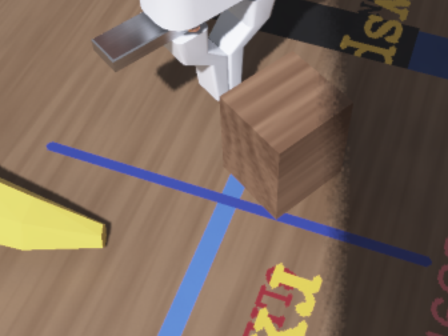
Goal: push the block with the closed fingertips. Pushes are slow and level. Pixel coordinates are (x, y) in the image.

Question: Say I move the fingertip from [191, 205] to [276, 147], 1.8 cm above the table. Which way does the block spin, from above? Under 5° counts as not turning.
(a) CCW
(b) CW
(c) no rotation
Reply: c

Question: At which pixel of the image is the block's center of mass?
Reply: [284, 136]

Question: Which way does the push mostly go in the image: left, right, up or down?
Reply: right
